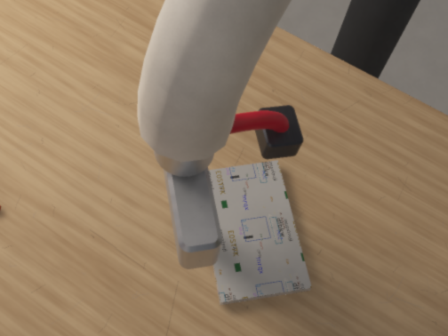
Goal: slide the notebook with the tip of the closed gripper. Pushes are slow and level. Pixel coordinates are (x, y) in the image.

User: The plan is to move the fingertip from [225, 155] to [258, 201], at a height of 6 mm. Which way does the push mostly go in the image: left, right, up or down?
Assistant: down

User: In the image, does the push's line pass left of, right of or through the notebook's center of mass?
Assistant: Right of it

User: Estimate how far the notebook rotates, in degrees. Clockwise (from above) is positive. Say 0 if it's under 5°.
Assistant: 12
